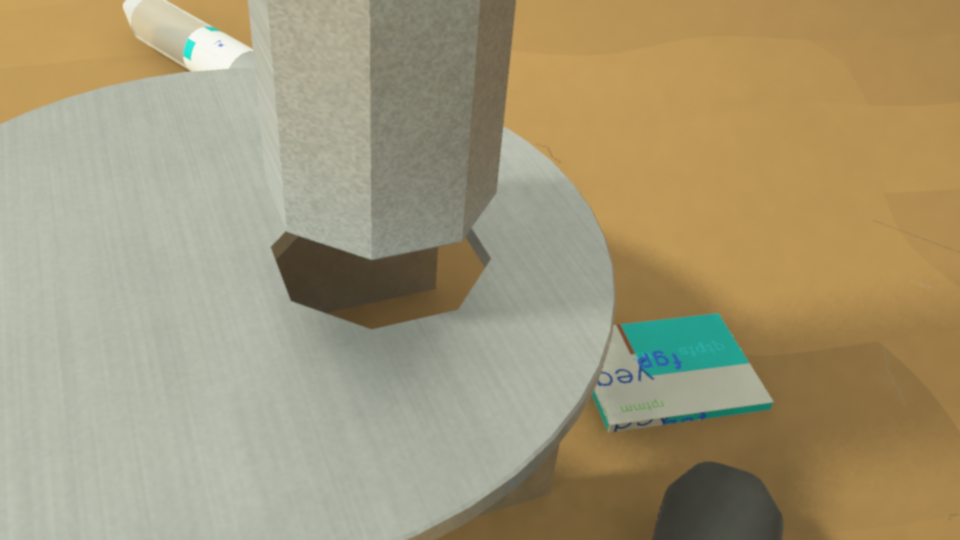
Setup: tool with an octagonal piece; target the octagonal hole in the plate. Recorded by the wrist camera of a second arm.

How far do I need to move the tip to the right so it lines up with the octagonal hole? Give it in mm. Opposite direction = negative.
0.0
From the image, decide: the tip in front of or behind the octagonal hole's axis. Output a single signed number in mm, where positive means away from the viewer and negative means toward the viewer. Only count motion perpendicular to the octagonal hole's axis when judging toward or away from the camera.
-0.1
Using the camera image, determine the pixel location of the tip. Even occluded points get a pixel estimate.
[381, 193]
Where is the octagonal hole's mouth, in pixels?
[381, 252]
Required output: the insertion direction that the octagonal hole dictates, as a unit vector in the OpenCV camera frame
[-0.07, 0.76, 0.64]
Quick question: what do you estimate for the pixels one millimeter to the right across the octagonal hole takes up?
7.0
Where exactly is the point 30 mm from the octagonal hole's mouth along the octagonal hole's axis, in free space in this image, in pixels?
[381, 62]
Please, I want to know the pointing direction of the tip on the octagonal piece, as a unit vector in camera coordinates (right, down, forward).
[-0.07, 0.76, 0.64]
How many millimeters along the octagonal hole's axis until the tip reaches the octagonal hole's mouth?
10.5 mm
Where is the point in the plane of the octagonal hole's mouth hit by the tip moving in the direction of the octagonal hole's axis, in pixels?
[381, 253]
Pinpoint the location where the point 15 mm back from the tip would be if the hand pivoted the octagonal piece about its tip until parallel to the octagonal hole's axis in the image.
[381, 95]
